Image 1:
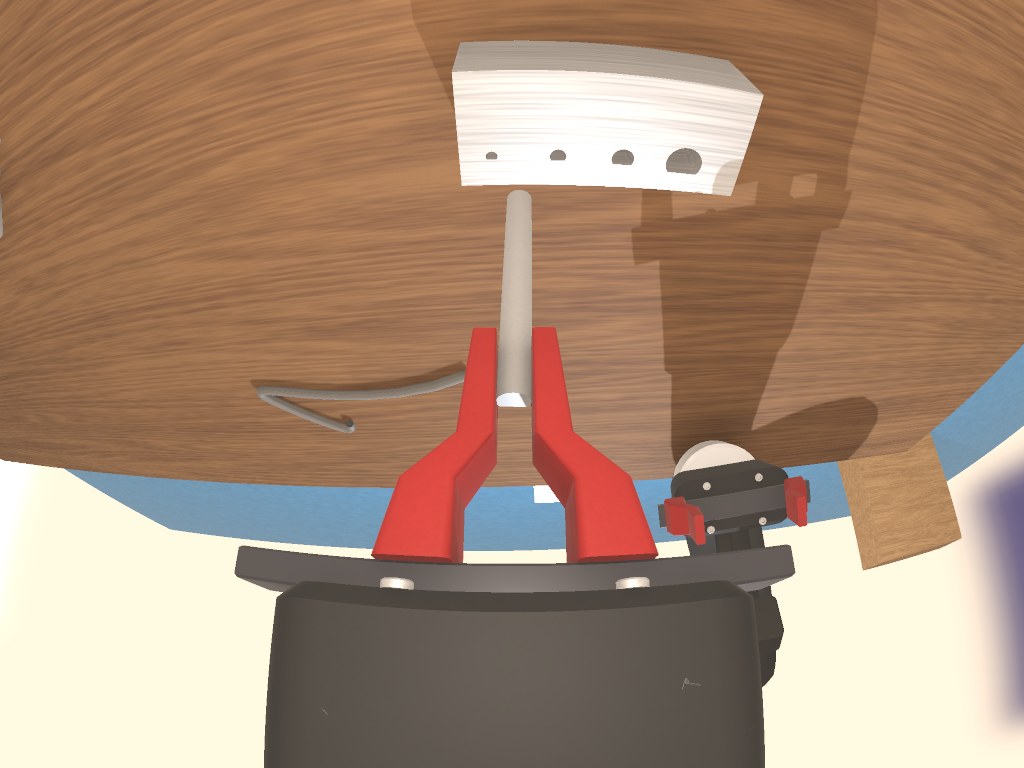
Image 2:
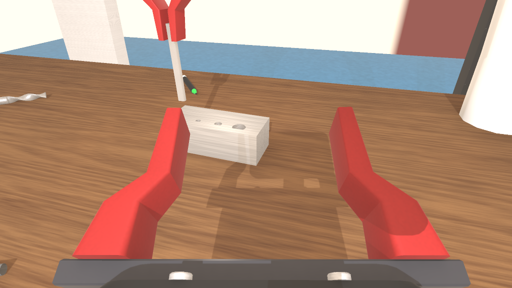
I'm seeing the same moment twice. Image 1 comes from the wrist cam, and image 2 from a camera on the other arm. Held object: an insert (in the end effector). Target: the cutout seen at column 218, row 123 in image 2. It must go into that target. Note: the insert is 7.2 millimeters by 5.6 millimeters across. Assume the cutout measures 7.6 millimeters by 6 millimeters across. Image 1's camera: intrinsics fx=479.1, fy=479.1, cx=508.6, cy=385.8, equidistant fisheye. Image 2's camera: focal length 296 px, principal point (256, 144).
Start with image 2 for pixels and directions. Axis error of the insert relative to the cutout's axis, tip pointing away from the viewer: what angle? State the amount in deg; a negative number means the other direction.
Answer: -1
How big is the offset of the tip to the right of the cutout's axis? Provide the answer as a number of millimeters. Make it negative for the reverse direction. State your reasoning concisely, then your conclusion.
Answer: Tip at (182, 100), cutout at (218, 123)
Gap along the axis ≈ 20.7 mm
Pushed straight in, it lands at (184, 120)
Its miss has a component of 32.7 px to the left
Scale that way ≈ 1.05 px/mm
Offset = 32.7 / 1.05 = 31.1 mm
Answer: -31.1
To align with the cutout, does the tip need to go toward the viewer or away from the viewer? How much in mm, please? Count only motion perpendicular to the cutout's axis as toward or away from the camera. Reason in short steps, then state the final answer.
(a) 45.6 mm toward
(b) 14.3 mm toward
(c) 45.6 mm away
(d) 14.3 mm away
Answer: Image 2: tip at (182, 100), cutout at (218, 123)
Image 1: tip at (519, 199), cutout at (622, 159)
Let g be the gap along the axis, d the offset away from image 2's camera, and s the offset to the right in image 2
s ≈ -31.3 mm
In image 2 it looks 24.1 mm out along the axis: 0.9 g + 0.44 d + 0.03 s = 24.1
In image 1 it looks 1.4 mm out along the axis: 0.54 g - 0.84 d - 0.07 s = 1.4
Solving: g = 20.8 mm, d = 14.3 mm
Answer: b
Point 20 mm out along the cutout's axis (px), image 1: (634, 193)
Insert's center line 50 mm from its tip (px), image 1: (515, 332)
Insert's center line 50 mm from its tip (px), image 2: (173, 45)
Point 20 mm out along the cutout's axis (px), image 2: (216, 104)
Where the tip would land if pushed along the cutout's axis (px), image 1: (518, 163)
